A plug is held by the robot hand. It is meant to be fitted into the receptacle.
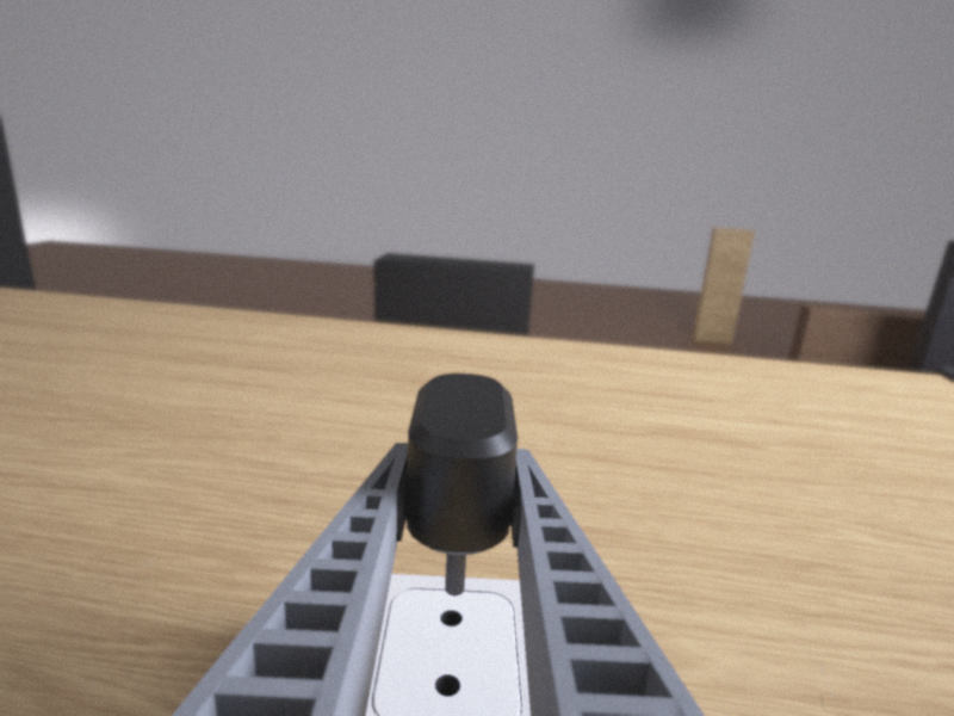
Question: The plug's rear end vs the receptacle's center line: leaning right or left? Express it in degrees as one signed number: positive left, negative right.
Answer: 0

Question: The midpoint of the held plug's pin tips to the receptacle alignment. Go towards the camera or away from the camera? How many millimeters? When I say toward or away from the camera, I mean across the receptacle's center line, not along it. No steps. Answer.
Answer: Towards, 9 mm

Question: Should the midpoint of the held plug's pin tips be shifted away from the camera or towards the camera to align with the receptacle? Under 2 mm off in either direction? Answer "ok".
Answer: Towards
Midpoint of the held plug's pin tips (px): x=455, y=562
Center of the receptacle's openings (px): x=449, y=649
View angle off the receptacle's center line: 44°
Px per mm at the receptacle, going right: 4.4
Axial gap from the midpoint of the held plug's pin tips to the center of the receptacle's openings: 17 mm
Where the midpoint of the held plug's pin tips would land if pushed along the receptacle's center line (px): x=452, y=620
